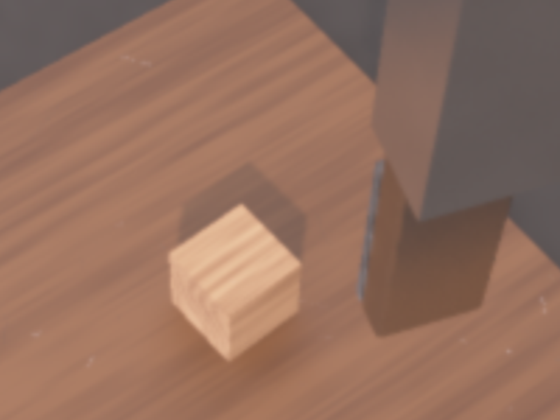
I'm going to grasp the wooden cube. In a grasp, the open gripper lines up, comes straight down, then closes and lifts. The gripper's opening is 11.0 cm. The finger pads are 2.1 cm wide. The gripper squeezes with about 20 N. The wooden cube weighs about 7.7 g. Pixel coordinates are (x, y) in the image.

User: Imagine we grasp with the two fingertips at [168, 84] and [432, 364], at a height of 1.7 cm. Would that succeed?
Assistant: No
